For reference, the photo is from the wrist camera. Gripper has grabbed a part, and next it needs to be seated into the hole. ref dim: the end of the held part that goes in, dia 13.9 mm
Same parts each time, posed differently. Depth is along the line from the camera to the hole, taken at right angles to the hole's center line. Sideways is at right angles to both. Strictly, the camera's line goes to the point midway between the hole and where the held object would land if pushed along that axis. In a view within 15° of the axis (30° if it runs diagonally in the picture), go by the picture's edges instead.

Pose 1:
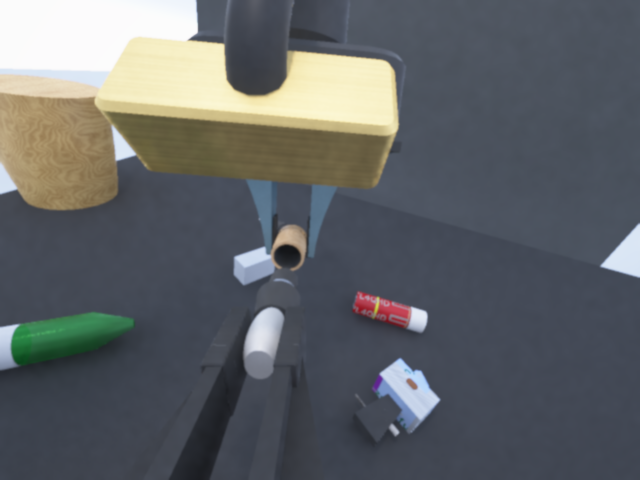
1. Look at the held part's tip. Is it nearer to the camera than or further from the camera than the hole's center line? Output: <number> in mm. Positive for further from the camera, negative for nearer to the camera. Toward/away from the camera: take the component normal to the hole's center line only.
4.8
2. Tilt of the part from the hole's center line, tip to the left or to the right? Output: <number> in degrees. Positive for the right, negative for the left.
1
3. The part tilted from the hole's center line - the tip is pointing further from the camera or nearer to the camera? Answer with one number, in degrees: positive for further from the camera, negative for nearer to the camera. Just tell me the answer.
3
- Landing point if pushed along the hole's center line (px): [288, 264]

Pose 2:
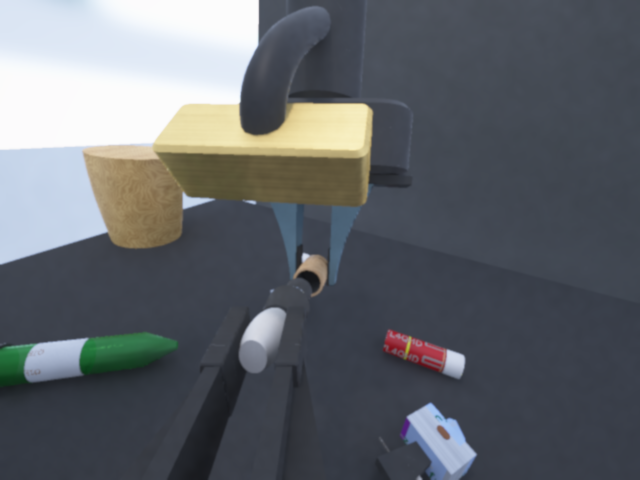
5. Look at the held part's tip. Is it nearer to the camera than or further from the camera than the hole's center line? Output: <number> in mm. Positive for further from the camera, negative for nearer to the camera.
-5.0
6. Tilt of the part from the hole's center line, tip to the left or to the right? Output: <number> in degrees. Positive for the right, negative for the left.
2
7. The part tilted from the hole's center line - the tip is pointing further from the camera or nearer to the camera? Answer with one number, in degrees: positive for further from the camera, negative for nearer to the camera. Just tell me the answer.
2
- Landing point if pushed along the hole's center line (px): [308, 274]

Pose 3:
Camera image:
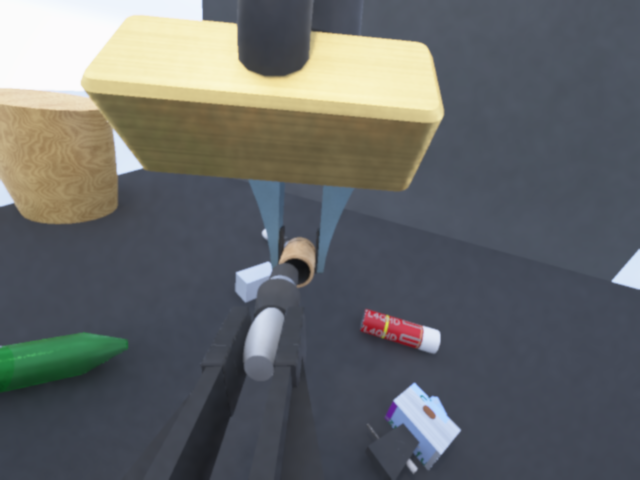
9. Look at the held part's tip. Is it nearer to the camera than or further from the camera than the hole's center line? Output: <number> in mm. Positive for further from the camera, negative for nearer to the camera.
2.3
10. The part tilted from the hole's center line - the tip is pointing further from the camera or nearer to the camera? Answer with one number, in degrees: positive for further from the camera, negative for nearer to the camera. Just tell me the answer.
-5
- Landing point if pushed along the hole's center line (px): [285, 273]

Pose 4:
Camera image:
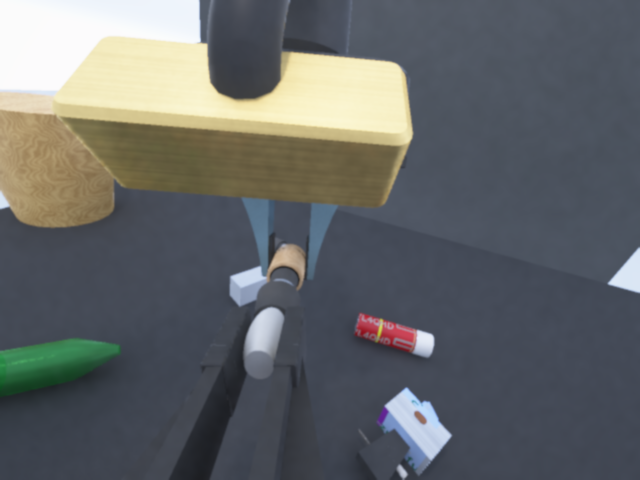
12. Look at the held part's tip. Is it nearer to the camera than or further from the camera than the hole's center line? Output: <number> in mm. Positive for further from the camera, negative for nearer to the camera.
0.0
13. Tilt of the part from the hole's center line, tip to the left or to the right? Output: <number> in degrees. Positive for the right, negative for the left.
0
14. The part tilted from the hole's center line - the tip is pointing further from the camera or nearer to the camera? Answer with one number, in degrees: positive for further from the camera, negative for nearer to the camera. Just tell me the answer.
0
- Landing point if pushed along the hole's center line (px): [284, 279]

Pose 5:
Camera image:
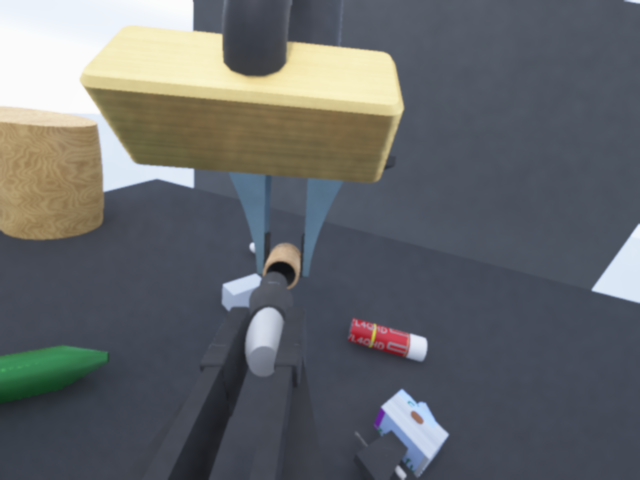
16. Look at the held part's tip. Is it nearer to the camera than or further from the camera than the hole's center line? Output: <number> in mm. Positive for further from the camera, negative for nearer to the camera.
4.5
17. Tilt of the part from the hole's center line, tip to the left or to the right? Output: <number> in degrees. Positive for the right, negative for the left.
-5
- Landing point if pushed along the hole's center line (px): [274, 281]

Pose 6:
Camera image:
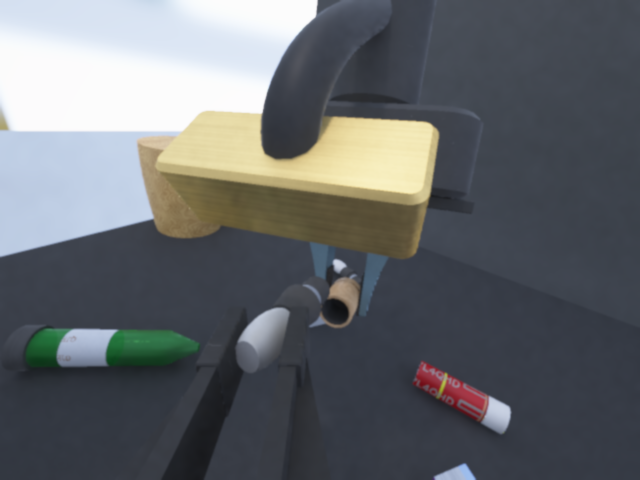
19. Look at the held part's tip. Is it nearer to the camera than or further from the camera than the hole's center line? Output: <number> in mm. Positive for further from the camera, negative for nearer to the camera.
-8.0
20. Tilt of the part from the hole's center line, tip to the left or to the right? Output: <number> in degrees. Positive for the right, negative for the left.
4
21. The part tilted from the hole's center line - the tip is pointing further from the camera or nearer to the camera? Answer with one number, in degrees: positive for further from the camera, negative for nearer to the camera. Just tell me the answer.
-2
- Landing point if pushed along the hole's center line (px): [320, 285]

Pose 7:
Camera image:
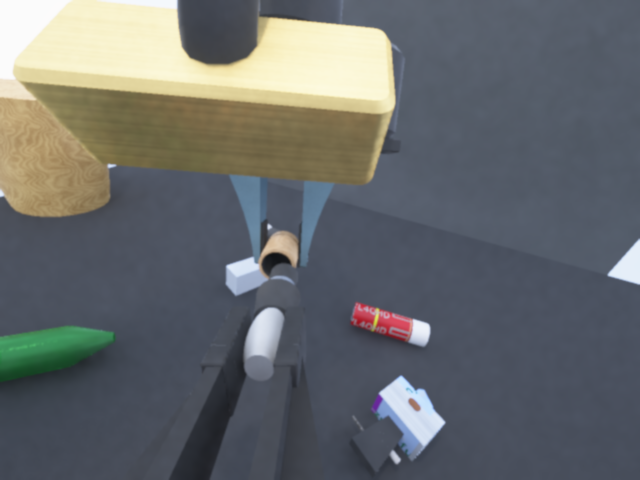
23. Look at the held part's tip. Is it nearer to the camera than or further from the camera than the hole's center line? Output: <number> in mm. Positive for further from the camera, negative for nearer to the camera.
2.8
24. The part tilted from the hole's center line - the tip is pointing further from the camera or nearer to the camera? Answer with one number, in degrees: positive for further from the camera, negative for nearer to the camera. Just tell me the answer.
-3
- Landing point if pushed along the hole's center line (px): [285, 273]
